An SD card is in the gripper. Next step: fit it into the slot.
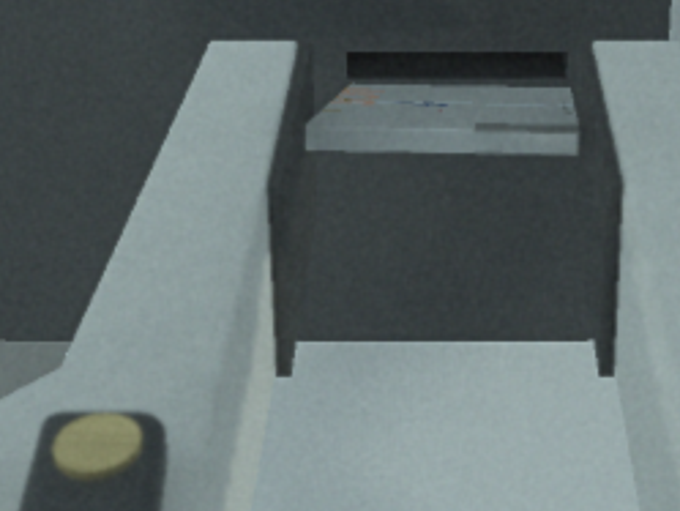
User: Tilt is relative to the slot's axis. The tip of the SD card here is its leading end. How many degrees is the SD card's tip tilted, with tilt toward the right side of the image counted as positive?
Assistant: 3°
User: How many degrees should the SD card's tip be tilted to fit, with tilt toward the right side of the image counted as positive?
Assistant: -3°
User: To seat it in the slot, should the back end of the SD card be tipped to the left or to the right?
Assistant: right
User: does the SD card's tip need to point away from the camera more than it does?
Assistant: no
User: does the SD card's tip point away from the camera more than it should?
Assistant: yes
